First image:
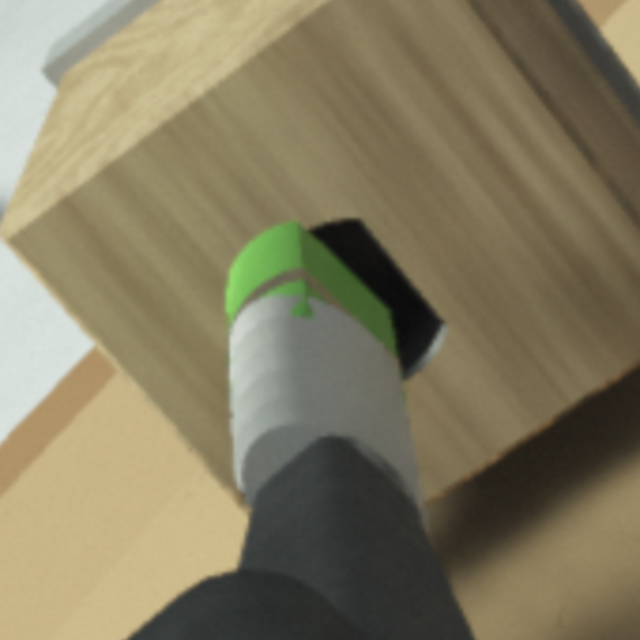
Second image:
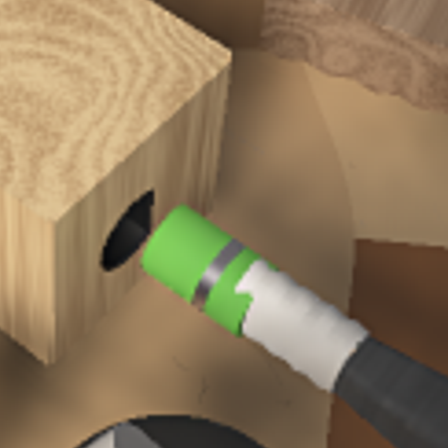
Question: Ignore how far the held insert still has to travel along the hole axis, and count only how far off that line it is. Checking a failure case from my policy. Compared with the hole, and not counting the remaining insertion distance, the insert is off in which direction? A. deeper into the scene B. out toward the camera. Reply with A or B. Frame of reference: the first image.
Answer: B
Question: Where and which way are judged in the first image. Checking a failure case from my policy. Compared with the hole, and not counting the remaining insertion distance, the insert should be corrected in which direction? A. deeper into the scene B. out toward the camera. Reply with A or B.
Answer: A
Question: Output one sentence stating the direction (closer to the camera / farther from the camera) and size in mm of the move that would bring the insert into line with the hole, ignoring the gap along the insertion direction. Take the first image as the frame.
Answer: Move it 4.0 mm farther from the camera.
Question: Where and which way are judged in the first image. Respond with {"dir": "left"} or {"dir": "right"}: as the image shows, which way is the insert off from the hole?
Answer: {"dir": "left"}
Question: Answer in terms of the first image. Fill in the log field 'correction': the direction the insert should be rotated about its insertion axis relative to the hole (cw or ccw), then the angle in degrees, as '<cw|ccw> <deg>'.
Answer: cw 5
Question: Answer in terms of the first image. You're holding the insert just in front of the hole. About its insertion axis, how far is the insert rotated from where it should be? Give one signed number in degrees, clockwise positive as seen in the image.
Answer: -5°
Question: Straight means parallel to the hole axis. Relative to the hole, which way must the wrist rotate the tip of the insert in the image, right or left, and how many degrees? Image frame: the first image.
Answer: Right, 4 degrees
